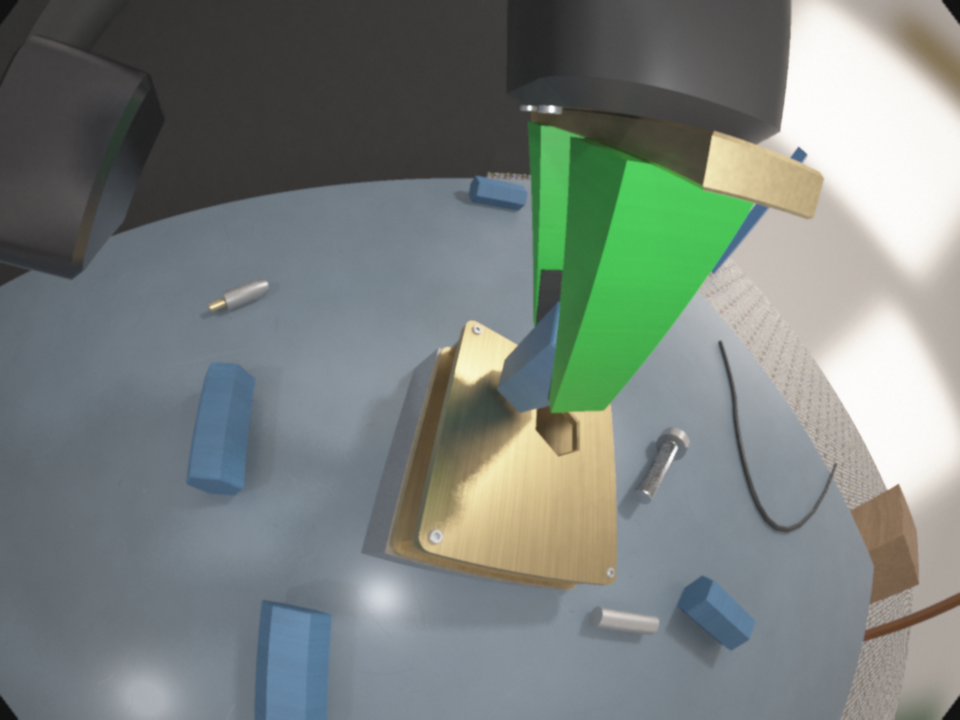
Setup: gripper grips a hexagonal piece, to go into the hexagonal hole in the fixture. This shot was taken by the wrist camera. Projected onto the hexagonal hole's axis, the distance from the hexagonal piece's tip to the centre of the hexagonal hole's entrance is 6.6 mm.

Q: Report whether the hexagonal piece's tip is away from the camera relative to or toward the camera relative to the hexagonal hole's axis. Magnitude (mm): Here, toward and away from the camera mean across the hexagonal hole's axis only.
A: 11.8 mm toward
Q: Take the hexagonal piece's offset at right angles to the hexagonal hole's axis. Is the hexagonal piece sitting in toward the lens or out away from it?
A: in
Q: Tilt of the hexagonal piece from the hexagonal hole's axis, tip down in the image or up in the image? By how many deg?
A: 2.3 degrees up
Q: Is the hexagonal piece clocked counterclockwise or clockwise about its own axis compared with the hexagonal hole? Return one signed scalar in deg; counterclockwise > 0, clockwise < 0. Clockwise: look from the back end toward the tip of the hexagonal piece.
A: +1.7
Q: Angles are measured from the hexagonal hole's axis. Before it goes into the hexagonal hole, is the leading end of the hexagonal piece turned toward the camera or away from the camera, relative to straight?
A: away
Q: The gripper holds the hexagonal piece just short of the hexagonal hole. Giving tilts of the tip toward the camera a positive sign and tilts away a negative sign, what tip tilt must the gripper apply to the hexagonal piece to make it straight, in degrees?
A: +24.2°
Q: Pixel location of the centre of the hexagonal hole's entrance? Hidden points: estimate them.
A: [559, 425]
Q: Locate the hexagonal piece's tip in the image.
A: [526, 383]
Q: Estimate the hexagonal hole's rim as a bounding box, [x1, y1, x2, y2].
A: [537, 399, 578, 453]
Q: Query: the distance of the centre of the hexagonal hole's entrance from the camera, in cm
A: 17.3 cm
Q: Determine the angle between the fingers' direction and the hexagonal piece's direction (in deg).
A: 34.0
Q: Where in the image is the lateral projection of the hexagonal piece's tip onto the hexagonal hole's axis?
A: [568, 420]
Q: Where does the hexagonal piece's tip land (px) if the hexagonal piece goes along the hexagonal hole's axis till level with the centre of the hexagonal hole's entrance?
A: [517, 389]
